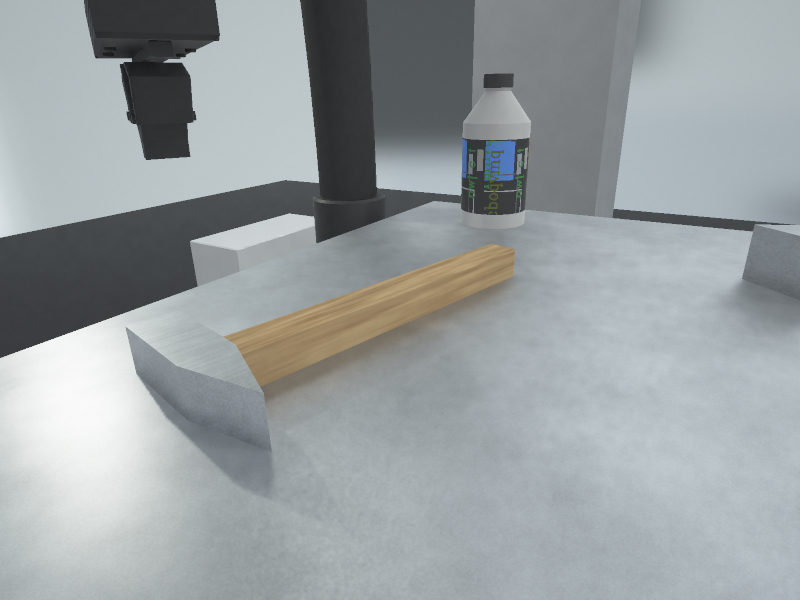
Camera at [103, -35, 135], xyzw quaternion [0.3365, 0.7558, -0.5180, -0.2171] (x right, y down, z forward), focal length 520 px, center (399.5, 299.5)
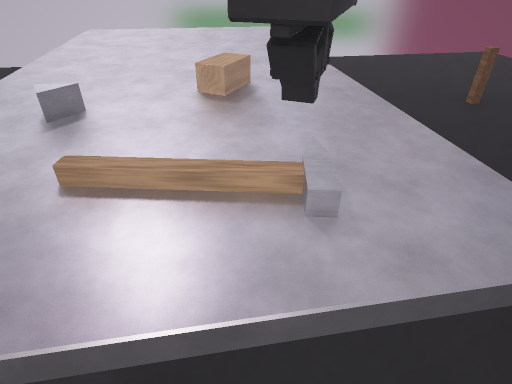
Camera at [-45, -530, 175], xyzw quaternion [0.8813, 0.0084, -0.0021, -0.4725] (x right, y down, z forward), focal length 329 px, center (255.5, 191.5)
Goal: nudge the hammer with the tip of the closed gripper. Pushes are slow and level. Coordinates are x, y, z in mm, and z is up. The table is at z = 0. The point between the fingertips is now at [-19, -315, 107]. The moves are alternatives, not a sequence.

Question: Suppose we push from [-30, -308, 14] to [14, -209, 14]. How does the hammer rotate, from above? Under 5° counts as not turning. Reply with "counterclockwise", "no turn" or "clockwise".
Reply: clockwise

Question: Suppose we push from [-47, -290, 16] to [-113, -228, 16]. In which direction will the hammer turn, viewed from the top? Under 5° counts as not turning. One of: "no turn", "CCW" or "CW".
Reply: CW
